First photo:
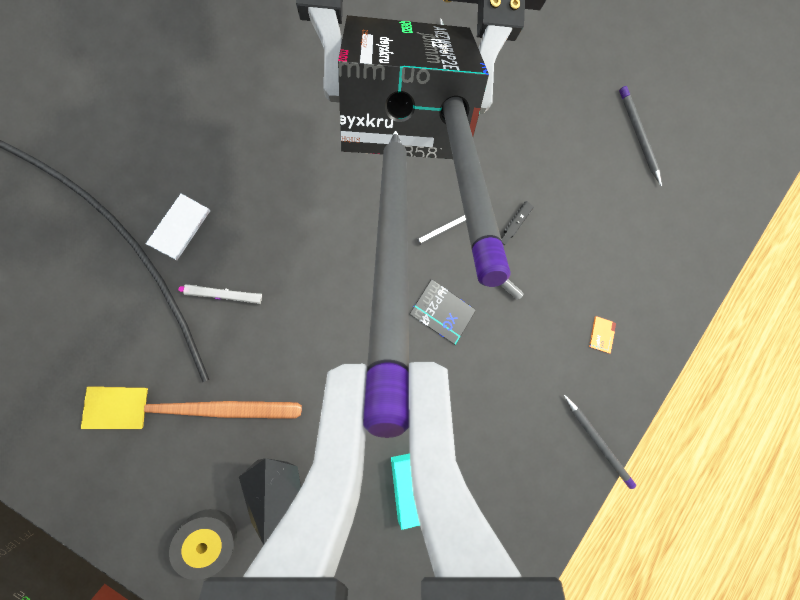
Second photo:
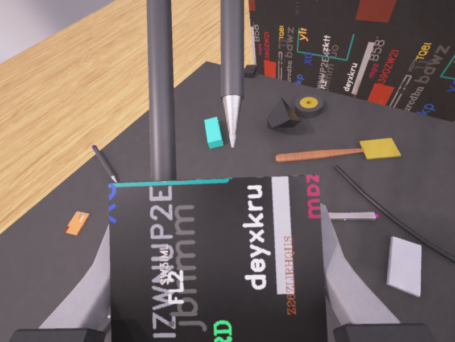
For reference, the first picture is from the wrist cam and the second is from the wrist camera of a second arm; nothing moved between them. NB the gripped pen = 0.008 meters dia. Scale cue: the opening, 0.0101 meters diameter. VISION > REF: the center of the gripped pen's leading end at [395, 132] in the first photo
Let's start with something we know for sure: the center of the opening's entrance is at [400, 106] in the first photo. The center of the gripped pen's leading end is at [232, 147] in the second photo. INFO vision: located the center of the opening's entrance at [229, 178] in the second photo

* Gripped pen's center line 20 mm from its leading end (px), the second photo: [232, 88]
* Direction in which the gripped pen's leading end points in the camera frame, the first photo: [0.01, -0.74, 0.68]
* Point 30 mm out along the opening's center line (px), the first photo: [402, 148]

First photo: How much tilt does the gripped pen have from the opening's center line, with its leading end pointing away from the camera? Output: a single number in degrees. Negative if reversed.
4.4

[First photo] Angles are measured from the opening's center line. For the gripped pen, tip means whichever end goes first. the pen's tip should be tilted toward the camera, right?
yes

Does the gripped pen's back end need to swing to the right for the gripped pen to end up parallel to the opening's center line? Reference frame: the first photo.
Yes
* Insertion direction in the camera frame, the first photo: [-0.03, -0.79, 0.62]
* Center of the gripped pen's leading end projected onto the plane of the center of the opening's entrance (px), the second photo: [233, 178]
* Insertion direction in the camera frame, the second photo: [0.04, 1.00, -0.04]
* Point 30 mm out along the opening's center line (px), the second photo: [225, 86]
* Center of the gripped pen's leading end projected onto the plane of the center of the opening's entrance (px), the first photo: [395, 118]
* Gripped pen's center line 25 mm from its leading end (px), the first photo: [394, 165]

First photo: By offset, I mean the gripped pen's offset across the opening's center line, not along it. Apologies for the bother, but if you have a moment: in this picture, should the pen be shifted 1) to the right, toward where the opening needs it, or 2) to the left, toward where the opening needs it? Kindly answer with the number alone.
1

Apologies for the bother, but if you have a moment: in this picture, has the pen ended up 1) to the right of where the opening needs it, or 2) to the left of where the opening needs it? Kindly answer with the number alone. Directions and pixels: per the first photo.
2

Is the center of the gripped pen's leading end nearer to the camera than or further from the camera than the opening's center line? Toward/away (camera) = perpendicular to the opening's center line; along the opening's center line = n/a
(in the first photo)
Further

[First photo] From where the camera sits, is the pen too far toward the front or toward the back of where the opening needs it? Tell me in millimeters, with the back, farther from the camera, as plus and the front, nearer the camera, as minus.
+4.4 mm

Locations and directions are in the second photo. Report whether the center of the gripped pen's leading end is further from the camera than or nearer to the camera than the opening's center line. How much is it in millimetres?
4.6 mm further

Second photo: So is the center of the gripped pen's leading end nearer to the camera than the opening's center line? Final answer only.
No

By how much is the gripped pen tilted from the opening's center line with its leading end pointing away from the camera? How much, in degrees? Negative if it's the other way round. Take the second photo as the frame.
4.2

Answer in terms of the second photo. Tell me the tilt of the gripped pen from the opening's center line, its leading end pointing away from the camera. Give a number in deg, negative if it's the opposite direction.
4.2
